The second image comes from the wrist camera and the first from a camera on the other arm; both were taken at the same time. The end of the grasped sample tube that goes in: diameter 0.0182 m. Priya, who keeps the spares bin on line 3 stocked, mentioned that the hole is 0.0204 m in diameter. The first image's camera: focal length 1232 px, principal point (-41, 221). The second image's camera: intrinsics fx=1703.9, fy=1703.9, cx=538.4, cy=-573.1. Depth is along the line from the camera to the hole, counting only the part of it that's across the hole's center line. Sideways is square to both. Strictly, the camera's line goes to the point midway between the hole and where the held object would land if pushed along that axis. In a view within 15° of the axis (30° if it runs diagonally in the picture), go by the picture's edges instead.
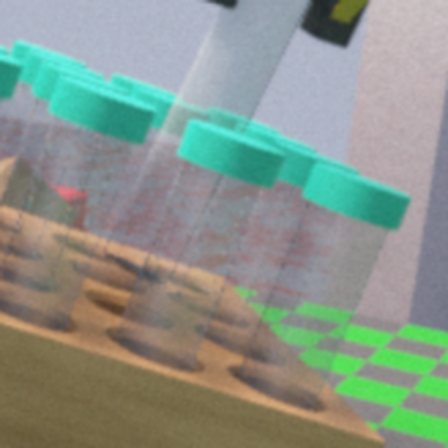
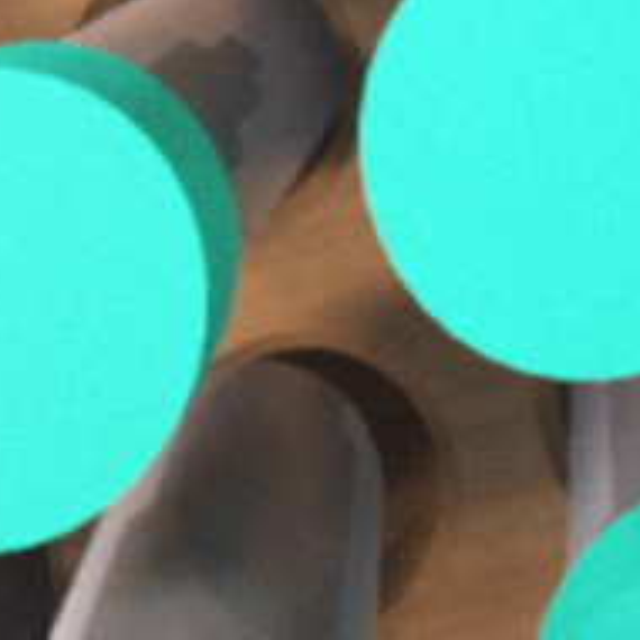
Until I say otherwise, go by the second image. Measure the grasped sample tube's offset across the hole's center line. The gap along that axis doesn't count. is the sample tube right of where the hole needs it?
no
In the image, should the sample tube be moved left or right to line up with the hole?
Right
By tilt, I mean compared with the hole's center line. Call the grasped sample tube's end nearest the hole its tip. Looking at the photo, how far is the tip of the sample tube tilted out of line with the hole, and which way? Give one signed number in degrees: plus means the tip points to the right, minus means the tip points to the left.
-5°
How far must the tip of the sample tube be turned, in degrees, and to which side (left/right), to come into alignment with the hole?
5 degrees, right
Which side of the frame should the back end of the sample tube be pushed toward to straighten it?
Left
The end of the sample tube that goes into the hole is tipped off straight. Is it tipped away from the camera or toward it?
away
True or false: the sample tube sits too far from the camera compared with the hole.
False
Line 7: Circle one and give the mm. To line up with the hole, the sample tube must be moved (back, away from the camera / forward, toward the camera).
Back, away from the camera, 3.0 mm
